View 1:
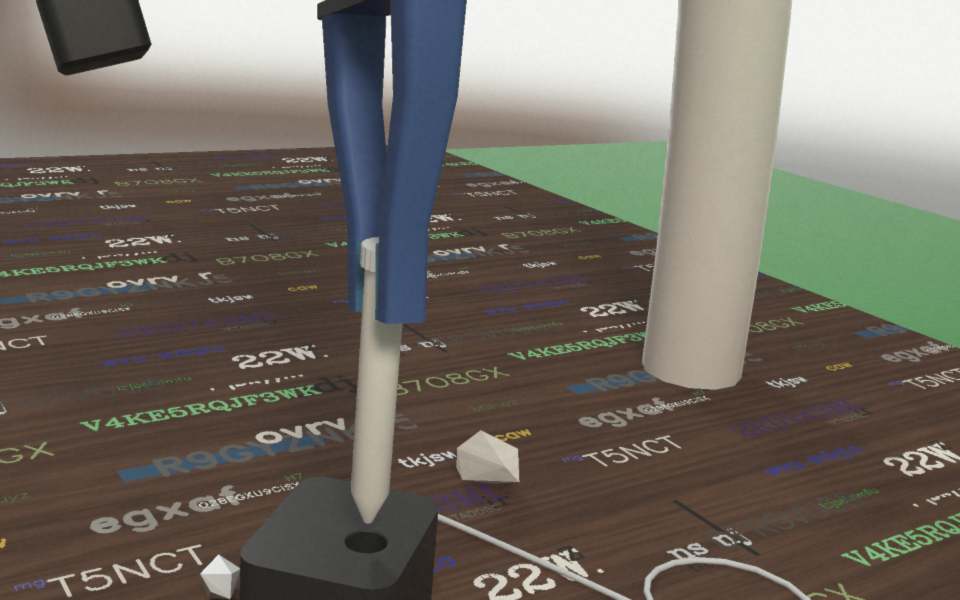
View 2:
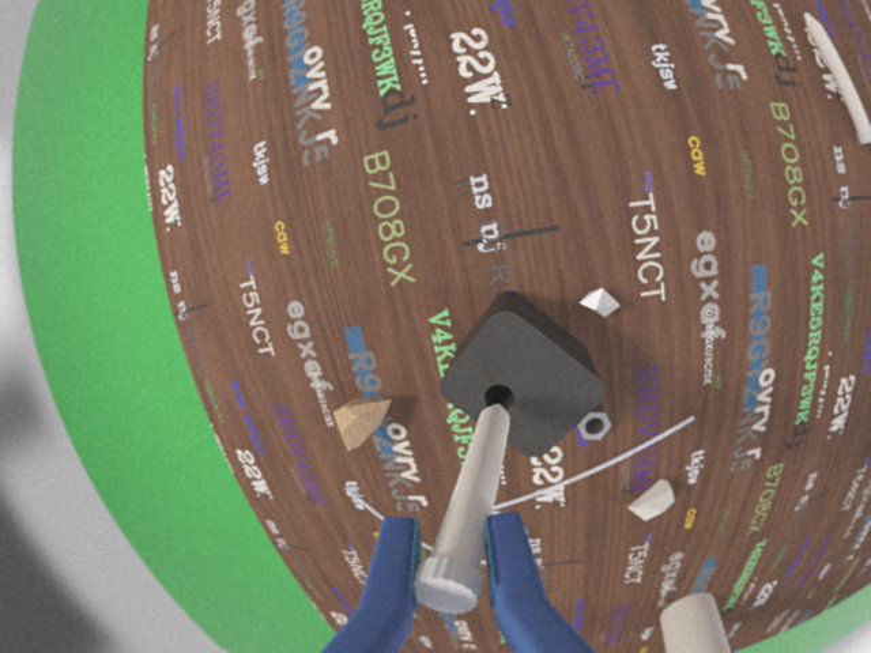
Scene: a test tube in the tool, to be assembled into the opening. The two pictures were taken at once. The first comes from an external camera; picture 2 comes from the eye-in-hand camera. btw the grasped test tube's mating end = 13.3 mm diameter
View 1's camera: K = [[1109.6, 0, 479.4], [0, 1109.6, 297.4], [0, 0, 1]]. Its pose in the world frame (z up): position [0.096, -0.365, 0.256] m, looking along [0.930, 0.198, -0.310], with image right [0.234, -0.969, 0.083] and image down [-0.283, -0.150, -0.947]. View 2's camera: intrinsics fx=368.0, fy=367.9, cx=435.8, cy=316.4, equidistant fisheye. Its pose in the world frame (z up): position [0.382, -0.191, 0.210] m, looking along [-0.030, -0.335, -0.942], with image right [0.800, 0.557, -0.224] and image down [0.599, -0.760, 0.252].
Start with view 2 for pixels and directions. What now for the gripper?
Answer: Tilt the test tube's tail end 2.3° right, pivoting on its tip. Then guide it straight in.

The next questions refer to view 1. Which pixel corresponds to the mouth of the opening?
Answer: (366, 541)

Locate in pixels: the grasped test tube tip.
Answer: (367, 520)

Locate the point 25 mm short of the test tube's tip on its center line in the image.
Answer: (372, 457)

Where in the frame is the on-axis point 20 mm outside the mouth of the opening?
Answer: (369, 490)

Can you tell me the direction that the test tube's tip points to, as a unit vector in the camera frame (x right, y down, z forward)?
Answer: [-0.10, 0.93, 0.35]

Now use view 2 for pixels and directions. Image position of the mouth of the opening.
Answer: (499, 398)

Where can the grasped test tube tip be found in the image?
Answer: (497, 407)

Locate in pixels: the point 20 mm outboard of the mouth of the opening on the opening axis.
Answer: (495, 419)

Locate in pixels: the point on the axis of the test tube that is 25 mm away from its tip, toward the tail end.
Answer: (490, 436)

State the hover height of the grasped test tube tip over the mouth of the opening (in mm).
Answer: 8 mm

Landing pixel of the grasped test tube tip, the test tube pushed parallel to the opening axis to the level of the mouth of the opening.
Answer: (499, 399)

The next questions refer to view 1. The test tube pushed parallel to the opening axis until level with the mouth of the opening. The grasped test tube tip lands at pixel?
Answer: (366, 541)

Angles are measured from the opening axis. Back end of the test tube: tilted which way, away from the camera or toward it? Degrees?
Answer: Toward the camera, 2.2°
